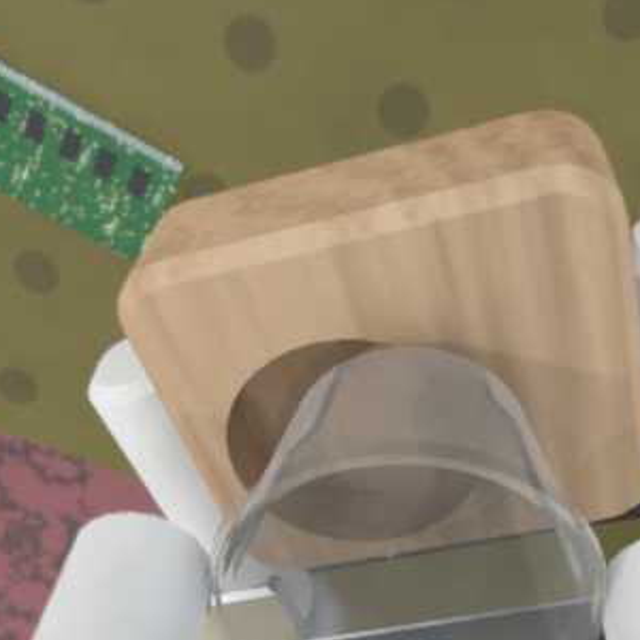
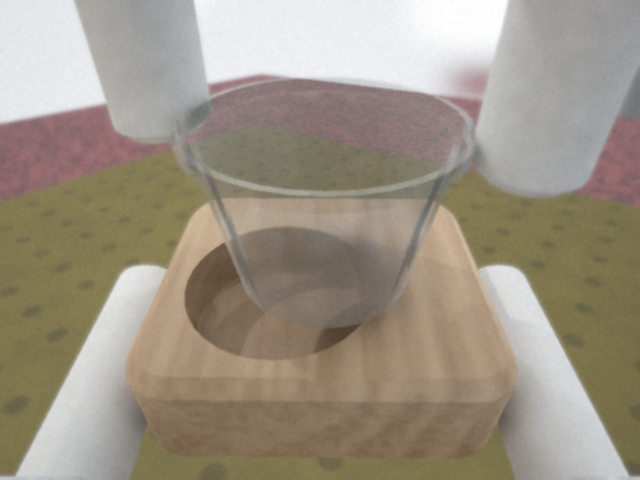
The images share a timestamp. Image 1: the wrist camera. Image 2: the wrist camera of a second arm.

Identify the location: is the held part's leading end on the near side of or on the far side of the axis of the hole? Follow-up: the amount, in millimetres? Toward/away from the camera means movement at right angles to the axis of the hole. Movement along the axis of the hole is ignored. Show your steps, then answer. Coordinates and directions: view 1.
View 1: leading end at (409, 446), hole at (355, 450)
View 2: leading end at (324, 264), hole at (281, 281)
Let g be the gap along the axis, d the offset away from view 1's camera, and s the offset to the right in view 1
s ≈ 6.6 mm
In view 1 it looks -1.1 mm out along the axis: 0.64 g + 0.77 d - 0.04 s = -1.1
In view 2 it looks 2.3 mm out along the axis: 0.73 g - 0.61 d - 0.31 s = 2.3
Solving: g = 3.0 mm, d = -3.6 mm
Answer: 3.6 mm to the near side

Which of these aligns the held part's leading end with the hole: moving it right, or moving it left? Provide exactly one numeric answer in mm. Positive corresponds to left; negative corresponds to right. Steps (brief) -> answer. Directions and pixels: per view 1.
Leading end at (409, 446), hole at (355, 450)
Gap along the axis ≈ 2.9 mm
Pushed straight in, it lands at (410, 431)
Its miss has a component of 53.4 px right
Scale that way ≈ 8.1 px/mm
Offset = 53.4 / 8.1 = 6.6 mm
Answer: 6.6
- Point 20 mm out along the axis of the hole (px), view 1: (343, 567)
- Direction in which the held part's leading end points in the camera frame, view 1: [0.04, -0.64, 0.77]
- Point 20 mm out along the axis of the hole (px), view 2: (272, 179)
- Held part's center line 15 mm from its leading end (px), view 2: (324, 187)
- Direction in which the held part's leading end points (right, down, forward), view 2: [0.00, 0.80, 0.60]
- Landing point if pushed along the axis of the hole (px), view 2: (324, 276)

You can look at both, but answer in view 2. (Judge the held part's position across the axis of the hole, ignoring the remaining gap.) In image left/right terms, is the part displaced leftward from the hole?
No

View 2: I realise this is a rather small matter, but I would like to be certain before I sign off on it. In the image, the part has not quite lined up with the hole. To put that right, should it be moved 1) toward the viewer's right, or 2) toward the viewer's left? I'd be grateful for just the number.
2
